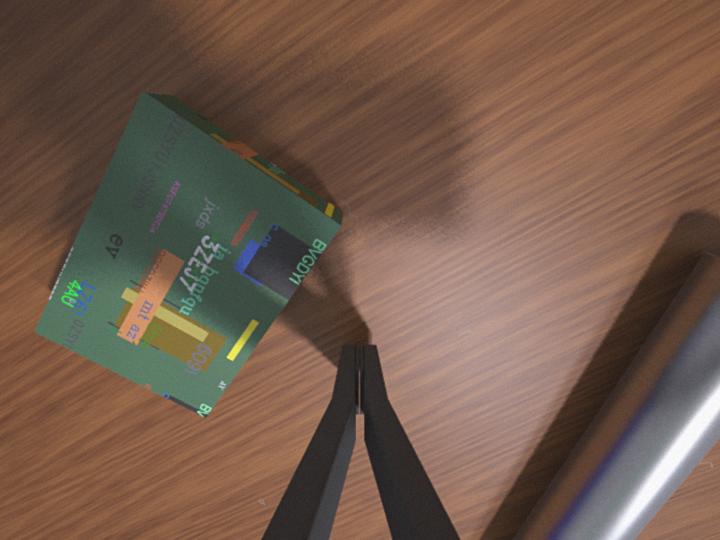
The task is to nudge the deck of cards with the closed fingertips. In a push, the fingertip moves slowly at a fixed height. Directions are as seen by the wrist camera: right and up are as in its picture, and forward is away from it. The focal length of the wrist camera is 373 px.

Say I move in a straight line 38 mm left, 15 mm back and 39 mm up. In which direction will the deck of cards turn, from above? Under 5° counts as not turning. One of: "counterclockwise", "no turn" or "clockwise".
counterclockwise
